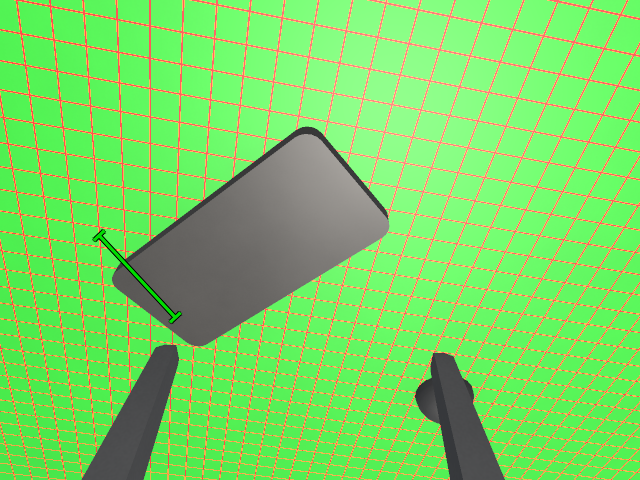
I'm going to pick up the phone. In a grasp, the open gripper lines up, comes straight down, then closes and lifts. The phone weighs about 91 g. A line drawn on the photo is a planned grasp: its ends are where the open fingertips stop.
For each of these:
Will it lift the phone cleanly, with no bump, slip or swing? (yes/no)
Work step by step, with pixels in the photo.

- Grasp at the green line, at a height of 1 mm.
Open fingertips: [99, 235] and [175, 317]
Way in: a finger hits the phone at [175, 324].
Answer: no
